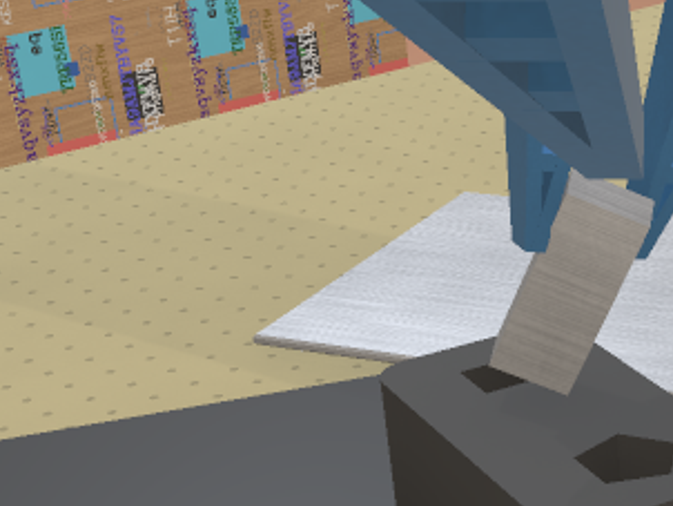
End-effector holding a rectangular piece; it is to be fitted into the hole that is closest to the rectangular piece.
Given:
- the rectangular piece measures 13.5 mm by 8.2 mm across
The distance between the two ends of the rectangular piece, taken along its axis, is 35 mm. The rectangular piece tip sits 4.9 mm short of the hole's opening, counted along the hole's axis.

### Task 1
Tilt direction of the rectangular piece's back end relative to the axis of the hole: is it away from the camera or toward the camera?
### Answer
Toward

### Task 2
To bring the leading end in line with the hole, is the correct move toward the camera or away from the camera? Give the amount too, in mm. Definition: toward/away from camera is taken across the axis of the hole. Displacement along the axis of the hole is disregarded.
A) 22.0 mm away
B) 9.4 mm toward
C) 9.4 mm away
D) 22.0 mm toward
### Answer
C

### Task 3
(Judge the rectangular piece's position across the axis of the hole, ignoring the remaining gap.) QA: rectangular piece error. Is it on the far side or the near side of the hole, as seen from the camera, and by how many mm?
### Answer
Near side, 9.4 mm

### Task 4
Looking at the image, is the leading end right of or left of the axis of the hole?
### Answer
Right

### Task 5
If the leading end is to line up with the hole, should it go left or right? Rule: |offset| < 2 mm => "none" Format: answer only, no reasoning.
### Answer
Left

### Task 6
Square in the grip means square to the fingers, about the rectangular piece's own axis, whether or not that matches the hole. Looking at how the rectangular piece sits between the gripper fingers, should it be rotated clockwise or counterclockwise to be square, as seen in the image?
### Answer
Counterclockwise

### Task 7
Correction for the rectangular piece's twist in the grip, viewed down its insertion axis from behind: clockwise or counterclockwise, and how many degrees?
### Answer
Counterclockwise 31°

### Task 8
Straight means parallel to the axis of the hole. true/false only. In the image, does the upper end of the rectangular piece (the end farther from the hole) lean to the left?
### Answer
false

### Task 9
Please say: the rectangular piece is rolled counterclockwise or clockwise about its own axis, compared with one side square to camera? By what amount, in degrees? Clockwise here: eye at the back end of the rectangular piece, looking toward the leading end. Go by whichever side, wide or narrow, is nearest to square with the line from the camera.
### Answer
7° counterclockwise

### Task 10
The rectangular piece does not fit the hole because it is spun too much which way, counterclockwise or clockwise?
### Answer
clockwise

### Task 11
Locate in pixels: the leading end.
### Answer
(531, 366)

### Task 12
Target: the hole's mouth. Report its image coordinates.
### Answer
(514, 371)

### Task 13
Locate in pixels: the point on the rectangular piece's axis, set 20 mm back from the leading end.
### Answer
(576, 271)

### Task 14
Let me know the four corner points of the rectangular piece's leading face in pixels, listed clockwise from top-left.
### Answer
(496, 337), (573, 366), (567, 395), (488, 365)

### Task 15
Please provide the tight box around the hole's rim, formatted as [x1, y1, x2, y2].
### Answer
[459, 349, 569, 393]

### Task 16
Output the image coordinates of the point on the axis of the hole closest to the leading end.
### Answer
(512, 344)

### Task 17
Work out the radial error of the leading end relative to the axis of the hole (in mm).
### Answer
9.8
